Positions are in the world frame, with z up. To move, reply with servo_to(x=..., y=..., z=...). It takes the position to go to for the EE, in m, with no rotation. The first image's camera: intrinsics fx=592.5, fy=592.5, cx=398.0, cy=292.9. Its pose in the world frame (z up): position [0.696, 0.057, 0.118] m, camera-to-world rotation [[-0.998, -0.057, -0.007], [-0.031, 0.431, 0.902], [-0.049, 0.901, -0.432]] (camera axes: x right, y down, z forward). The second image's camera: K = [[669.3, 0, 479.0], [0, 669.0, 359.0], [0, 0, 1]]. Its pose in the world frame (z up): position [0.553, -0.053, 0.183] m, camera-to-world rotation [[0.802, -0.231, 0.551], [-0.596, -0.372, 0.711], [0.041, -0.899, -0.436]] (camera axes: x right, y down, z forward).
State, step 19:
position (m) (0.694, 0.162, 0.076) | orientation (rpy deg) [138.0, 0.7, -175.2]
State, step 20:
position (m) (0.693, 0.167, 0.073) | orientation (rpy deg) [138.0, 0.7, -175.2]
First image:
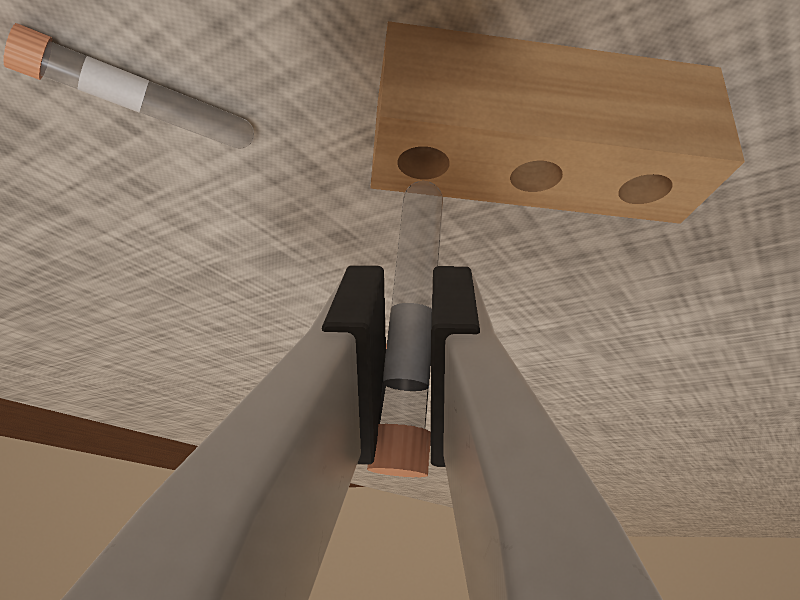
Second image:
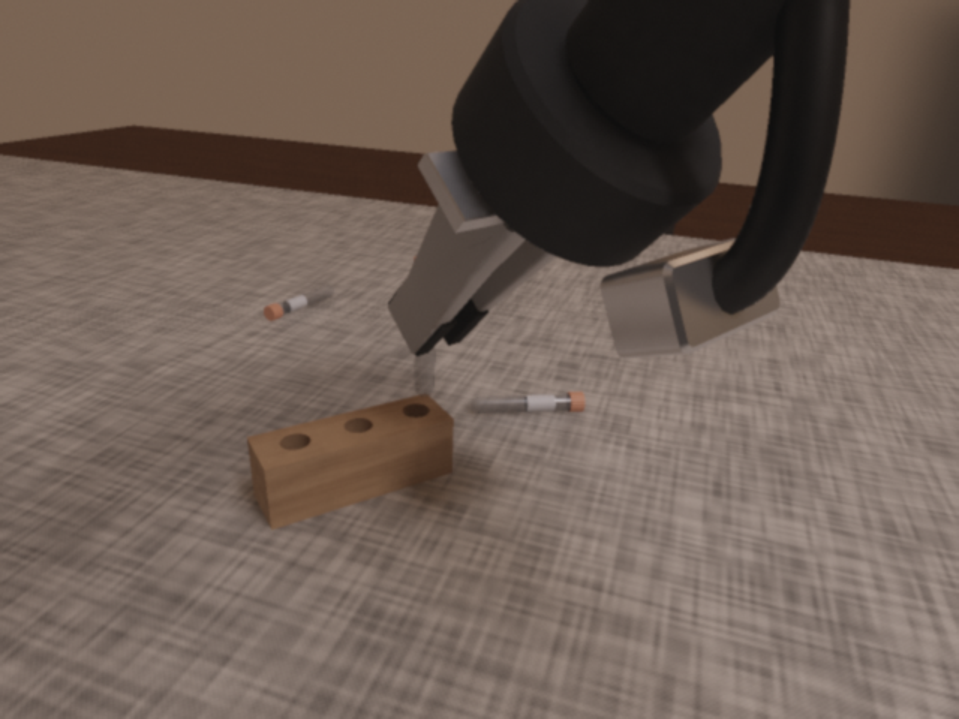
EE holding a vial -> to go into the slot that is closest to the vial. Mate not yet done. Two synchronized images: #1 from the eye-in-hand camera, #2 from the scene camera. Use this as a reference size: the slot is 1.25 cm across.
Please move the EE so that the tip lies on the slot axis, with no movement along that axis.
servo_to(x=0.693, y=0.174, z=0.073)
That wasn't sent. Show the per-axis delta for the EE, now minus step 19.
(-0.001, 0.005, -0.003)
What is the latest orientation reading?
[138.0, 0.7, -175.2]
